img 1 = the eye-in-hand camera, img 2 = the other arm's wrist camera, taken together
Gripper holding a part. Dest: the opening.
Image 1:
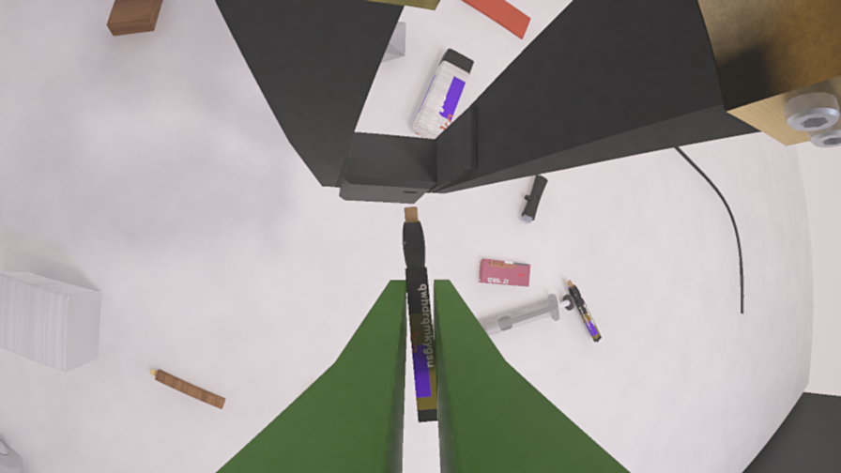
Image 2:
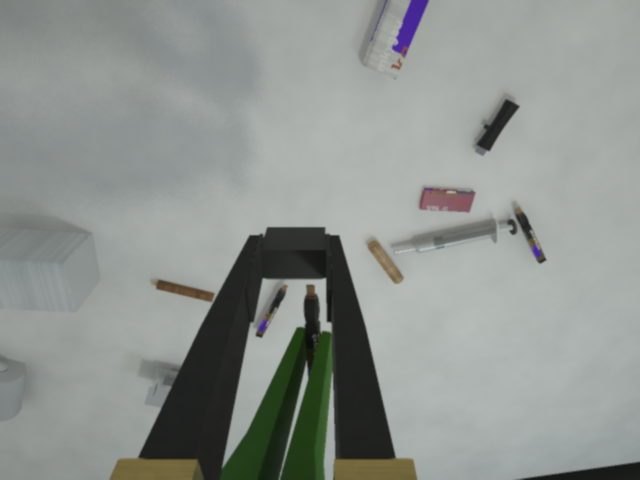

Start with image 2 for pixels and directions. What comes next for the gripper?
Swing the part's tail end 2 degrees to the left and 10 degrees further from the camera, pivoting on its tip. Turn it 15 degrees clockwise, as seen from its tail end. Move the part 2 mm further from the camera. Then slide it straight in.
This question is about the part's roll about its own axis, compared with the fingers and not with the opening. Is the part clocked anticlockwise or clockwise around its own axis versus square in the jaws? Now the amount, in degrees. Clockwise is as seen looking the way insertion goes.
Unclear from this view: somewhere between 27 degrees clockwise and 21 degrees anticlockwise. I'd look again from closer, or from another side.
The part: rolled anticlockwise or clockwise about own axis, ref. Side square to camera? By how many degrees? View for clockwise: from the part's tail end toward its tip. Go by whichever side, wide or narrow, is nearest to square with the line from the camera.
Can't tell exactly from this view: somewhere between 21 degrees clockwise and 29 degrees anticlockwise. I'd look again from closer, or from another side.
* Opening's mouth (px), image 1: (410, 192)
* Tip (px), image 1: (410, 207)
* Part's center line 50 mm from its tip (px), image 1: (425, 375)
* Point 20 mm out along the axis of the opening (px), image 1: (410, 256)
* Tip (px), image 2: (310, 285)
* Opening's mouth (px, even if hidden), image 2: (310, 273)
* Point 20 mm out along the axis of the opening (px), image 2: (311, 308)
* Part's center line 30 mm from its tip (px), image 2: (313, 341)
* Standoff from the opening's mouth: 5 mm
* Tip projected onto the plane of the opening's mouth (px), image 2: (310, 275)
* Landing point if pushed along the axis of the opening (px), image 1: (410, 190)
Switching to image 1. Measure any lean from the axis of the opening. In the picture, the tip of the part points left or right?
left
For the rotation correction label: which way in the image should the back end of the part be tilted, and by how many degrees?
Left, 5°
